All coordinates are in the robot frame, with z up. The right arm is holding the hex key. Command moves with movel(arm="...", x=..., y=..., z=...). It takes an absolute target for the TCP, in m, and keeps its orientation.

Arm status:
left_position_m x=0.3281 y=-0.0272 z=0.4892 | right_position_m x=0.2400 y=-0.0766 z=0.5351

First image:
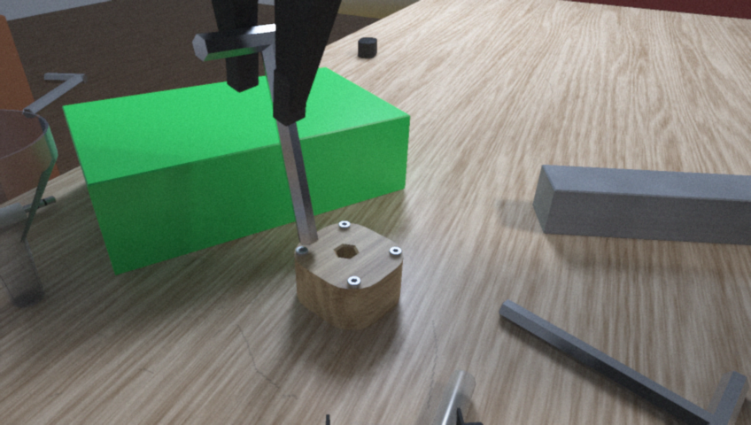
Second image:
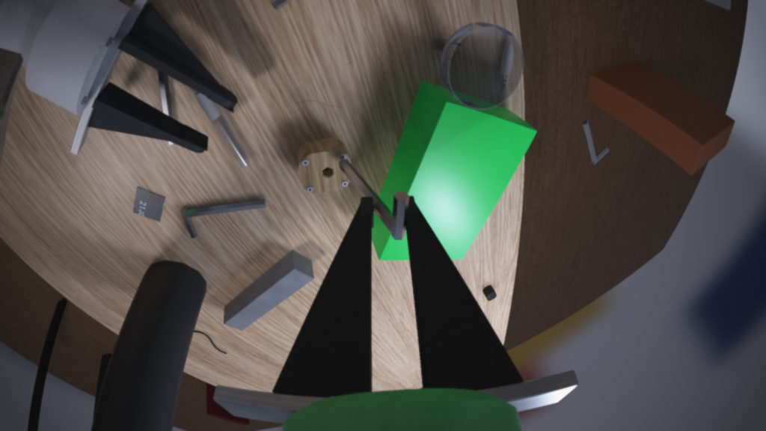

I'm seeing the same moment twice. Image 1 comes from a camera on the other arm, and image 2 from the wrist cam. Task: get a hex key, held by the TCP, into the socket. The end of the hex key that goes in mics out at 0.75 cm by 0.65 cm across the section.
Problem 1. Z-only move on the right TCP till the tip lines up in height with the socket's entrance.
movel(arm="right", x=0.2400, y=-0.0766, z=0.5315)
